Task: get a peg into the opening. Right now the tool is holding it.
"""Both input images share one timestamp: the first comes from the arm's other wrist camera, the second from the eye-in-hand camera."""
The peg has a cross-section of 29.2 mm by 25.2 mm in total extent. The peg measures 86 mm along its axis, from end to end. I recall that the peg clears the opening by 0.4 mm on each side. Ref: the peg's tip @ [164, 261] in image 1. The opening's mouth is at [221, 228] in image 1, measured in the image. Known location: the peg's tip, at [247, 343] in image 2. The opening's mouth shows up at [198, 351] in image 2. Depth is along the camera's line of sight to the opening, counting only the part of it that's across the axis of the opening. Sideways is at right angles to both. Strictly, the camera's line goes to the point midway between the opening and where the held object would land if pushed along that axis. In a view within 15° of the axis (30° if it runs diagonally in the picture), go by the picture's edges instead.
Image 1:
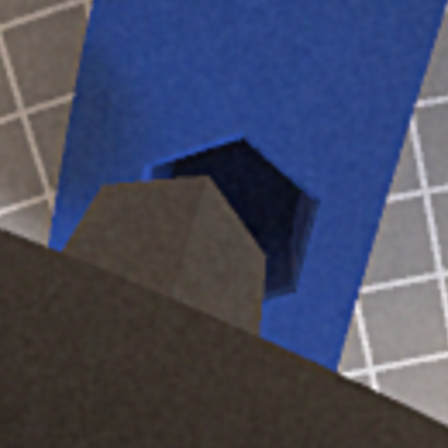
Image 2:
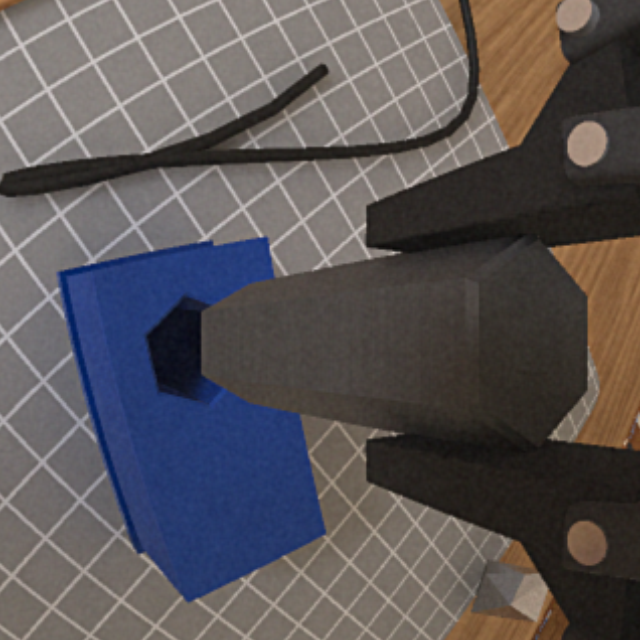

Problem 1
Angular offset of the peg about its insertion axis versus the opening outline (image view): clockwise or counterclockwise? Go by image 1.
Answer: clockwise
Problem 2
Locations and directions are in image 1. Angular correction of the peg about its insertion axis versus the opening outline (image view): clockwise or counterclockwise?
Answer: counterclockwise
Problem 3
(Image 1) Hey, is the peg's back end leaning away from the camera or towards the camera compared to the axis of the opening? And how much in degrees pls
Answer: 4.4 deg away
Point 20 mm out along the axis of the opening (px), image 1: [211, 262]
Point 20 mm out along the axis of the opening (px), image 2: [229, 358]
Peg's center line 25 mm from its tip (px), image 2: [297, 343]
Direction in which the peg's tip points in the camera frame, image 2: [-0.66, 0.00, 0.75]
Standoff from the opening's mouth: 17.5 mm
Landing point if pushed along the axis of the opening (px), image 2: [219, 338]
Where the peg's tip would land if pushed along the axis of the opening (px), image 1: [178, 231]
